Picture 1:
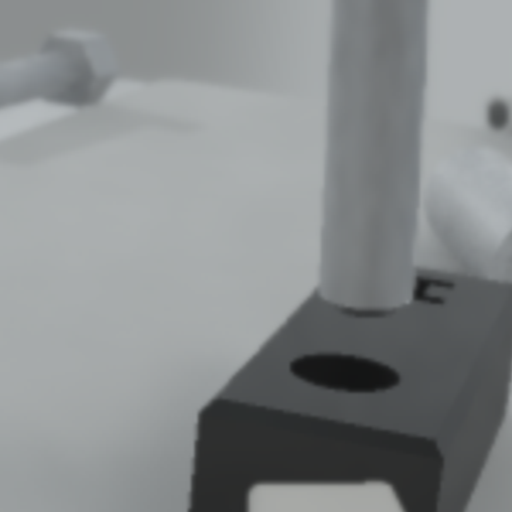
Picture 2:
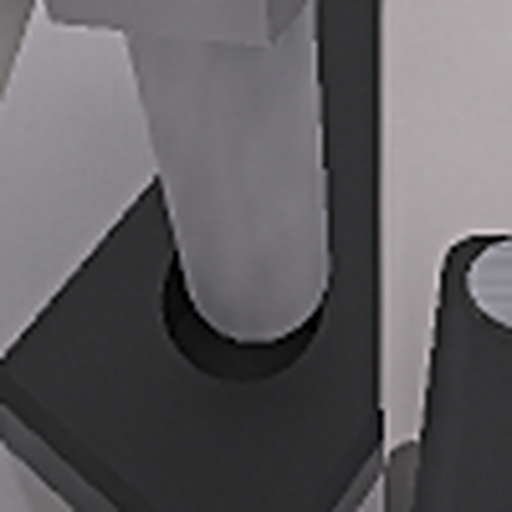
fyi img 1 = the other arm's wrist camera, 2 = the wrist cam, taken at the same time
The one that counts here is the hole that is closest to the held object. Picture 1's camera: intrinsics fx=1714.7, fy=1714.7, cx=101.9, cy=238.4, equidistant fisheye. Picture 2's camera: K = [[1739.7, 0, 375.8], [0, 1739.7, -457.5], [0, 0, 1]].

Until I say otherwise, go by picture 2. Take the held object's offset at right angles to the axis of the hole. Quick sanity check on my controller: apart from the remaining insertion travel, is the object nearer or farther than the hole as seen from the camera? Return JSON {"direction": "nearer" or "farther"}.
{"direction": "nearer"}

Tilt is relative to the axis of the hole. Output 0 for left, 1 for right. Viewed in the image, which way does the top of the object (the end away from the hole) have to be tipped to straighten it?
1

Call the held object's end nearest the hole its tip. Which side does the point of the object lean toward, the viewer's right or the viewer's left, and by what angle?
The viewer's right, 4°

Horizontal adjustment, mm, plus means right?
-1.3 mm

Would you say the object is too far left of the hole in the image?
No

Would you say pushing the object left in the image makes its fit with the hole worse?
No
